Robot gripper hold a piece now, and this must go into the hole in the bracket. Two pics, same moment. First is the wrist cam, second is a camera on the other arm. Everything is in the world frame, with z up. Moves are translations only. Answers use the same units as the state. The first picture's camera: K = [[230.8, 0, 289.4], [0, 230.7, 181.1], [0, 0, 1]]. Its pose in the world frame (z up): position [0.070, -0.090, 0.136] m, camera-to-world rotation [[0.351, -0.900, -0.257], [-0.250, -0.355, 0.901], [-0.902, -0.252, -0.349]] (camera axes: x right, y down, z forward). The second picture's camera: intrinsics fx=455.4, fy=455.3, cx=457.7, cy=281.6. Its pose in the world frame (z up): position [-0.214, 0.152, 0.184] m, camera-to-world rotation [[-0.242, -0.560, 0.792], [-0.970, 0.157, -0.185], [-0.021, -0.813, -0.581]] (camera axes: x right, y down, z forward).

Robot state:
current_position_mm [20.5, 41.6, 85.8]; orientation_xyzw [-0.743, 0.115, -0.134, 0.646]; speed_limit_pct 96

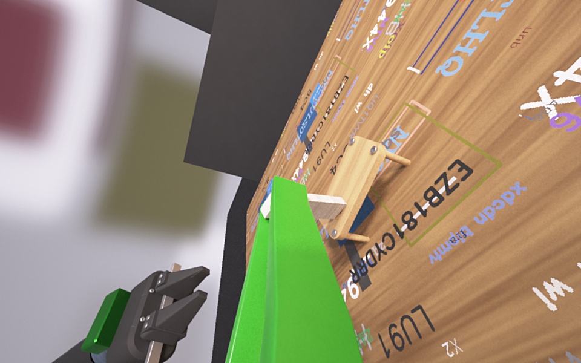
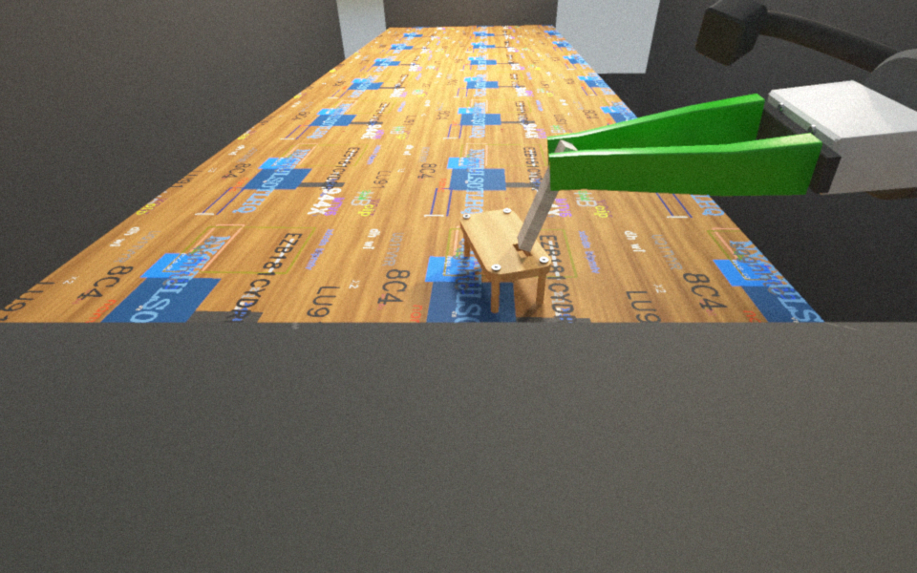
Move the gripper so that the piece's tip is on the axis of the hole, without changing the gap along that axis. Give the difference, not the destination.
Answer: [-1.3, 1.1, 0.0]
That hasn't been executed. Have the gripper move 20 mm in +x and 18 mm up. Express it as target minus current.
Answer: [20.0, 0.0, 18.0]
